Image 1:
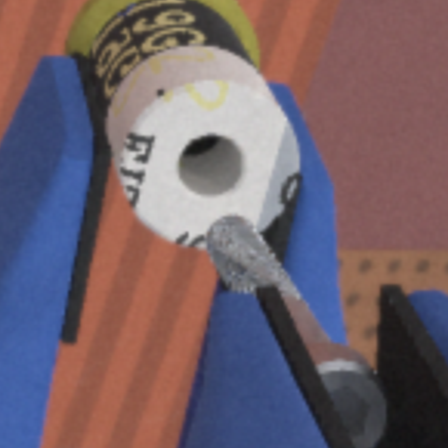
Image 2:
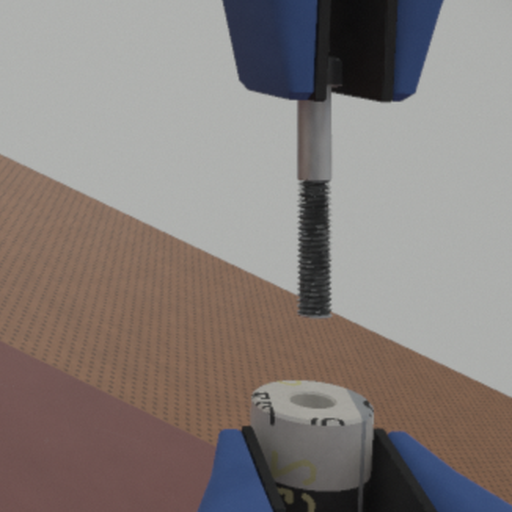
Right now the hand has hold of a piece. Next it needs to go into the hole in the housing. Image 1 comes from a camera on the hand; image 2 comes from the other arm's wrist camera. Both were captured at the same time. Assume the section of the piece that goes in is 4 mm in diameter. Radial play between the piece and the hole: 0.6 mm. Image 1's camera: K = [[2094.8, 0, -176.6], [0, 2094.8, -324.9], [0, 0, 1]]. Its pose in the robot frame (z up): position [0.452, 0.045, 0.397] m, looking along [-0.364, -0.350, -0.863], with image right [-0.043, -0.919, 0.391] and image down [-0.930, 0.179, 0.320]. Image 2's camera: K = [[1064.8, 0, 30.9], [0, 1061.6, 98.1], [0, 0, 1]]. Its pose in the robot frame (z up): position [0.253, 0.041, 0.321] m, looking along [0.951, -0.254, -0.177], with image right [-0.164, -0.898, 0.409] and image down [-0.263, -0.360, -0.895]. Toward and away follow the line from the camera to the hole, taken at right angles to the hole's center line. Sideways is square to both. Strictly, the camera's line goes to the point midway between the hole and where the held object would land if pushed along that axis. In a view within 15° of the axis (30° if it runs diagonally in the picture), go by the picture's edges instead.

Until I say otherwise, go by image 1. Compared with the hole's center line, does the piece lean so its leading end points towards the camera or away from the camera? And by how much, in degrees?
Away, 6°
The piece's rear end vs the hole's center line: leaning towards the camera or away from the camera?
Towards
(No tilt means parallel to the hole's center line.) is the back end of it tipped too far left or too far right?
right
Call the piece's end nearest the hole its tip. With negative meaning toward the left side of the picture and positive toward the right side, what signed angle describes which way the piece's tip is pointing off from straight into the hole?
-3°
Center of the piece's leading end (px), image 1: (231, 240)
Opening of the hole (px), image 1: (211, 167)
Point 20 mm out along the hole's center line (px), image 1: (270, 291)
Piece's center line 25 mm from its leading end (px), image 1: (319, 381)
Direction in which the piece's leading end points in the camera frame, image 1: [-0.02, -0.07, 1.00]
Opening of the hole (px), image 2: (311, 399)
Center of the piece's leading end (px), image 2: (314, 316)
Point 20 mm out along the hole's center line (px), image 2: (319, 231)
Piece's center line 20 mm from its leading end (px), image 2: (314, 142)
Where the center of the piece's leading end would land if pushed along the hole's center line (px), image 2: (310, 402)
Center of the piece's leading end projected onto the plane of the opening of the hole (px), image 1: (203, 179)
